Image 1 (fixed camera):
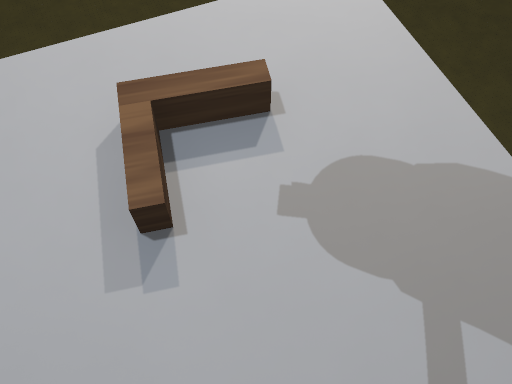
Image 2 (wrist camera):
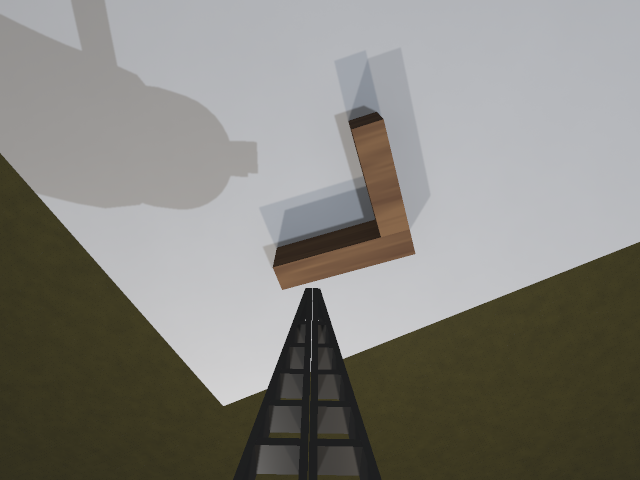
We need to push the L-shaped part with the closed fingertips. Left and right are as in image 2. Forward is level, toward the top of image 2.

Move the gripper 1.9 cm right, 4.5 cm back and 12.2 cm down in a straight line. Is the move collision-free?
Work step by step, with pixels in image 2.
Path of the gripper's tip: (312, 297) to (340, 254)
Height above the table: 14.6 cm to 2.4 cm
After 12.4 cm, a finger hits the L-shaped part at (343, 261).
Answer: No
